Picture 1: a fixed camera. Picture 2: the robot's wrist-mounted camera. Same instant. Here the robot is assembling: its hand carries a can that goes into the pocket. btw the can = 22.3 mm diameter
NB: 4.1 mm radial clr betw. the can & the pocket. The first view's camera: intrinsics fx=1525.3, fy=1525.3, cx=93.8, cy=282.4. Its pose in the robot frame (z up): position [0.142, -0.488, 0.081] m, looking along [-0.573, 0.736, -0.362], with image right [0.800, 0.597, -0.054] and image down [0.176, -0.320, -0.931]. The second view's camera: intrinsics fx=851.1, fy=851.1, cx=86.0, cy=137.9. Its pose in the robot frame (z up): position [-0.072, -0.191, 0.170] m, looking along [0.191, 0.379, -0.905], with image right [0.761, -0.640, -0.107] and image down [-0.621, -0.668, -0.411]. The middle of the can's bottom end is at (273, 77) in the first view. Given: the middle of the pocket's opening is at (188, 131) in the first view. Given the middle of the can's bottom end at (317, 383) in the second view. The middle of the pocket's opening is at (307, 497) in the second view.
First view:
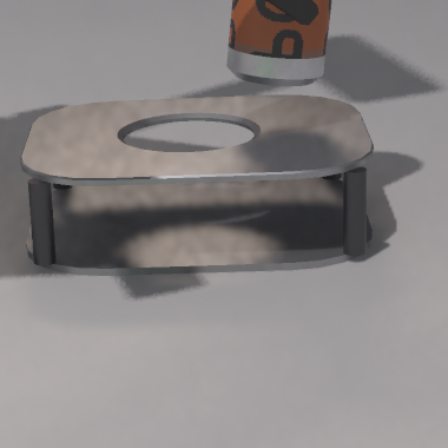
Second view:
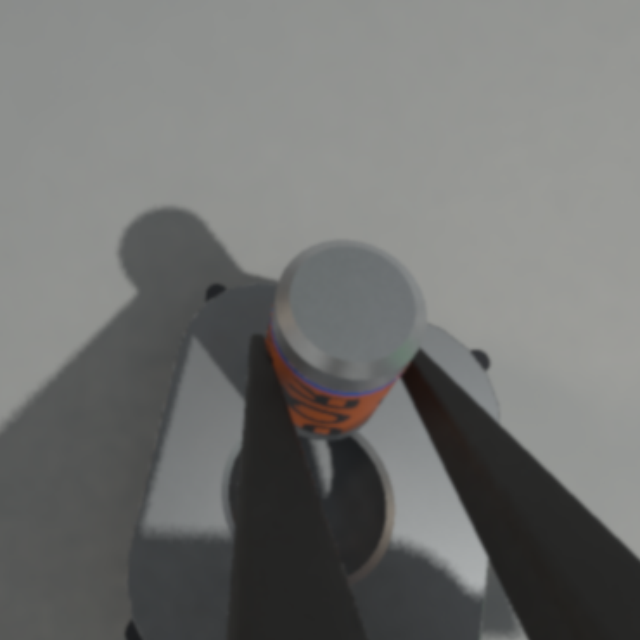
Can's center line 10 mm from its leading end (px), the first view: (278, 34)
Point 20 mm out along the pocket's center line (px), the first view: (185, 47)
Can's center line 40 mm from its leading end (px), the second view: (347, 312)
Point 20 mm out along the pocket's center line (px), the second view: (321, 494)
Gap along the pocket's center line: 11.3 mm
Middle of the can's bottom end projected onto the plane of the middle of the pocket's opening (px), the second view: (309, 391)
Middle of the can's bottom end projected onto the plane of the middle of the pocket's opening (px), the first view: (274, 124)
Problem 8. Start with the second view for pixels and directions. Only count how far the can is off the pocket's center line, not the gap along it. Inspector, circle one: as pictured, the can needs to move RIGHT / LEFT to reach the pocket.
Left
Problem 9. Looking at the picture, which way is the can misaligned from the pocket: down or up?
Up
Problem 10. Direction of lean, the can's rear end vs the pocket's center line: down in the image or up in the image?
Up
